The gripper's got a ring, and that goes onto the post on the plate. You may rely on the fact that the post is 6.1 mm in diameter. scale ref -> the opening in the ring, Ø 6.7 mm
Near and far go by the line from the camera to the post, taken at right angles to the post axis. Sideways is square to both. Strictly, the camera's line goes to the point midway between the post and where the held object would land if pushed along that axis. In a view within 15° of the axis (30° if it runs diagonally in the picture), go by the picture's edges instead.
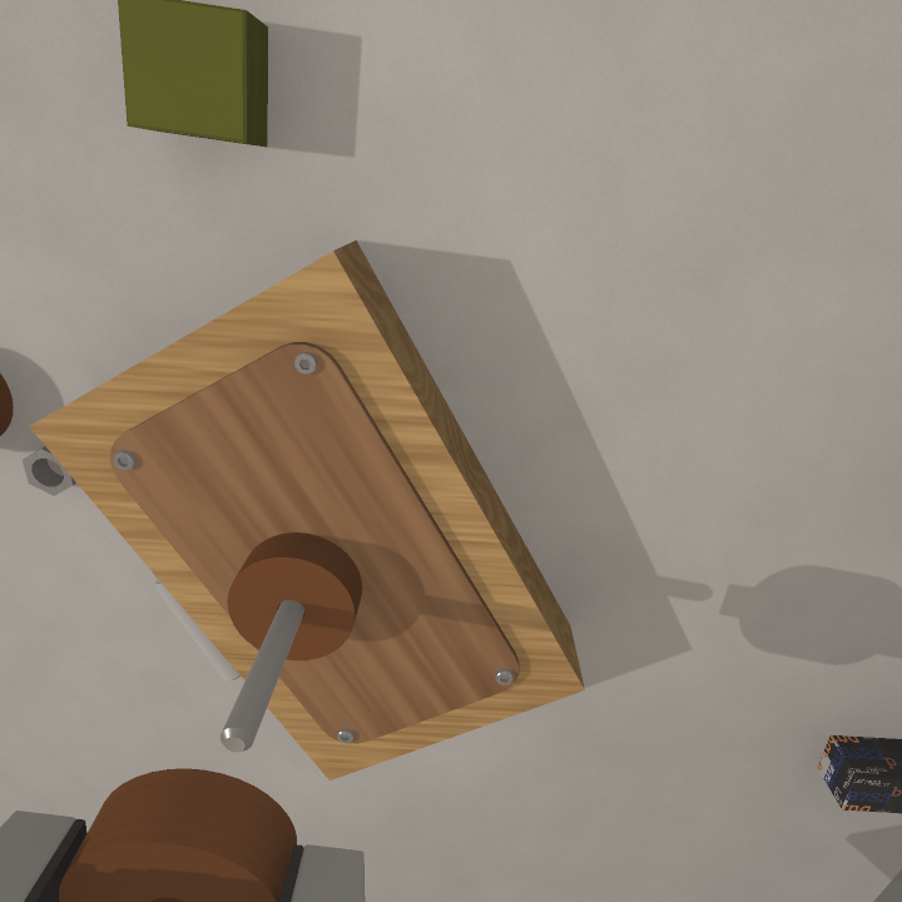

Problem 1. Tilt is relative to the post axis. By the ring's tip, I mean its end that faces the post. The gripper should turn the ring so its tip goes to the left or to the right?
So the tip goes to the right.

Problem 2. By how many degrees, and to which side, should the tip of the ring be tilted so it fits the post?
2.4° to the right
